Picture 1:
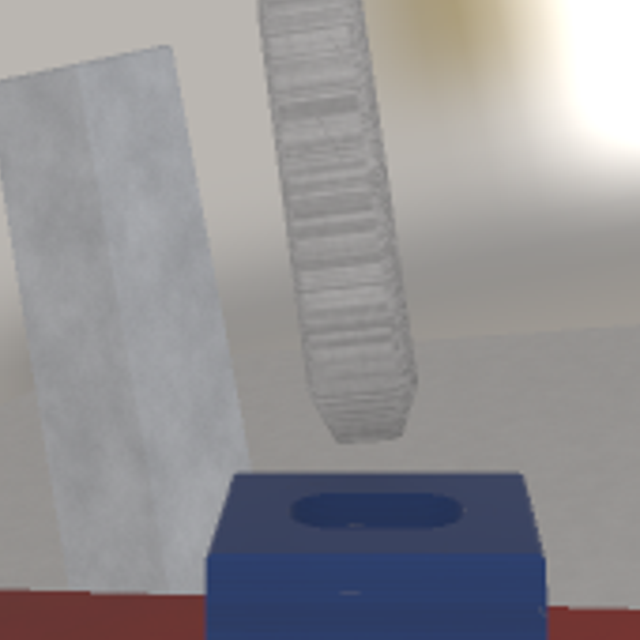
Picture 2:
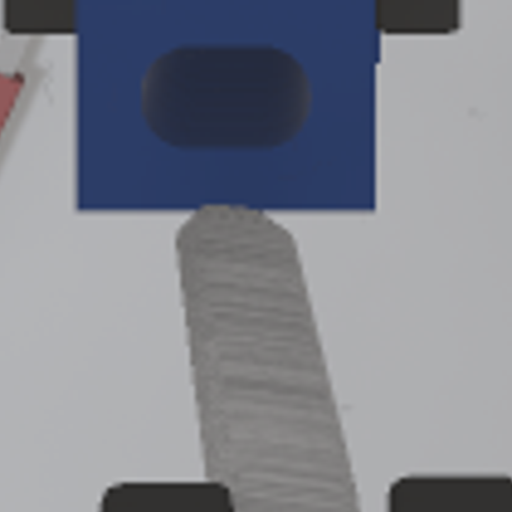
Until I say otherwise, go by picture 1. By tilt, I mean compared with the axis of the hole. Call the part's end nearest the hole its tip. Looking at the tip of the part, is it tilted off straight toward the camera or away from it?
Toward
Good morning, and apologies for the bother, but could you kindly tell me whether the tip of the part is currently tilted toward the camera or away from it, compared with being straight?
Toward
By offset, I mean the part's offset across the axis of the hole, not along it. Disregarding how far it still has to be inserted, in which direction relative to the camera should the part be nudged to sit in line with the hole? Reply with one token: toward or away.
toward
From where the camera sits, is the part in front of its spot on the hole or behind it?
behind
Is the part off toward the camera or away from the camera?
away from the camera
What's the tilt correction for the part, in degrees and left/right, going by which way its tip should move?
8° left
